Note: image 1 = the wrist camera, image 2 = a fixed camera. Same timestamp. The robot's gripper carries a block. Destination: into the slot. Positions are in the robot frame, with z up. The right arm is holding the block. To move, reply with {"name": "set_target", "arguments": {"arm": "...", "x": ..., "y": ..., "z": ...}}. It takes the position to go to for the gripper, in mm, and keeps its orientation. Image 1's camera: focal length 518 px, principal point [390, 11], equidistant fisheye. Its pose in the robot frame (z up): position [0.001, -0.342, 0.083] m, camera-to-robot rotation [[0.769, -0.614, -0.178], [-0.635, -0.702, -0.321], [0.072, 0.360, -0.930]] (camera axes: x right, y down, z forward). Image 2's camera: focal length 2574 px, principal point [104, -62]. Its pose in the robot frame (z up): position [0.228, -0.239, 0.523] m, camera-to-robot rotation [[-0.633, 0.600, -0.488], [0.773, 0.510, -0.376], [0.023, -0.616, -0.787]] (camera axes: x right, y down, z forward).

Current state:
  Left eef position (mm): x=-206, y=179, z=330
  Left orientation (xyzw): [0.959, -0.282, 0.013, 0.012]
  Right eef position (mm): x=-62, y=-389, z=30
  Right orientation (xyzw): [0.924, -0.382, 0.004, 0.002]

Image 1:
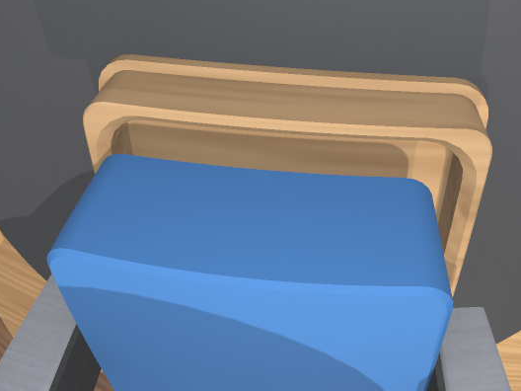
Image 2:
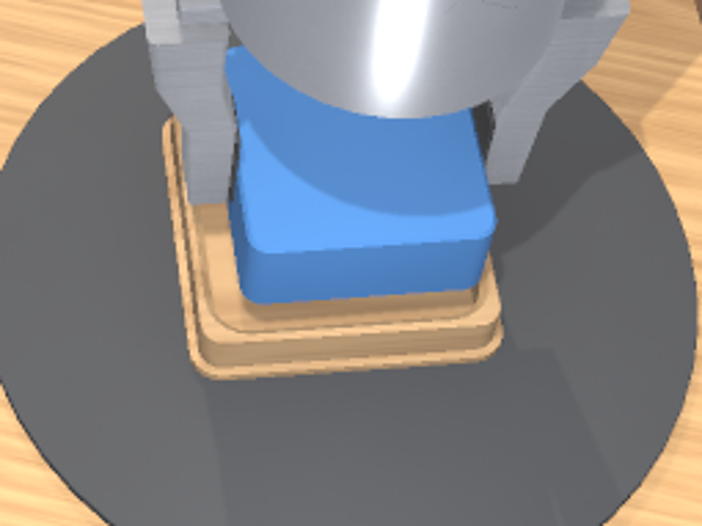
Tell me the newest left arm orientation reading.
[0.959, -0.282, 0.013, 0.012]
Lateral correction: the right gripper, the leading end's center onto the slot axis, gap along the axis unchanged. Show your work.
Now at x=-62, y=-389, z=30
Move by x=3, y=-1, z=0
x: -62 + 3 = -59
y: -389 - 1 = -390
z: 30 + 0 = 30
=> {"name": "set_target", "arguments": {"arm": "right", "x": -59, "y": -390, "z": 30}}
